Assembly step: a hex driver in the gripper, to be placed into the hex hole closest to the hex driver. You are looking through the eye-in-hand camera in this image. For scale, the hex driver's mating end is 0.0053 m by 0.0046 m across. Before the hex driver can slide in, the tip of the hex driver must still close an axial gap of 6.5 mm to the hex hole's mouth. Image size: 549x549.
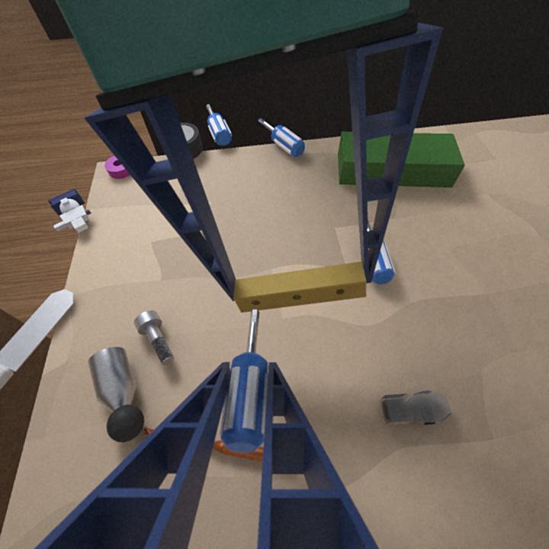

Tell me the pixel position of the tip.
(255, 311)
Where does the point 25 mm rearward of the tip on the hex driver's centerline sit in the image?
(251, 346)
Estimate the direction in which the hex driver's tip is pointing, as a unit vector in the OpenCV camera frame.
[0.04, -0.70, 0.71]
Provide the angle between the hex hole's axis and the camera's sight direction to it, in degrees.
55
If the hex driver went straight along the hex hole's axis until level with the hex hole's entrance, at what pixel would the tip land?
(255, 302)
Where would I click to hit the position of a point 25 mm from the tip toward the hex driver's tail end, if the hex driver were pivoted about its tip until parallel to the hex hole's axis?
(253, 349)
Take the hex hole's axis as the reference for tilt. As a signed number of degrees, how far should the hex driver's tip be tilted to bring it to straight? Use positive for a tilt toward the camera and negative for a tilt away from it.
+5°
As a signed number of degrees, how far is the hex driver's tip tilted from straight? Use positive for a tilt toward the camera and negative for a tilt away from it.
-5°
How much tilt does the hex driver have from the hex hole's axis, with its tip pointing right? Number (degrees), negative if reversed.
+3
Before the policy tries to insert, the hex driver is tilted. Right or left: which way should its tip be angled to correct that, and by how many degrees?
Left, 3 degrees
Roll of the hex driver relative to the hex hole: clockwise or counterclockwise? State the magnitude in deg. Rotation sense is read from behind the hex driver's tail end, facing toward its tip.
Unclear from this view: somewhere between 49° clockwise and 1° clockwise. I'd look again from closer, or from another side.
